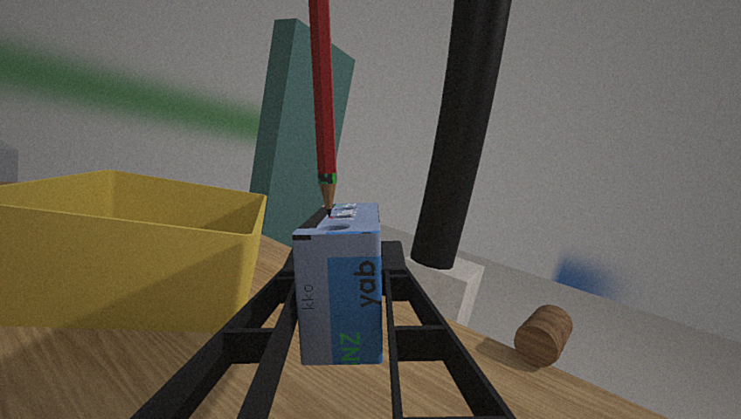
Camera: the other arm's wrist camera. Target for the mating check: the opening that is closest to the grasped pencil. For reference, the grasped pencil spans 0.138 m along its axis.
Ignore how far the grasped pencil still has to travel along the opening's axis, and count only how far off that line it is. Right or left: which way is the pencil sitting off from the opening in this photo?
left
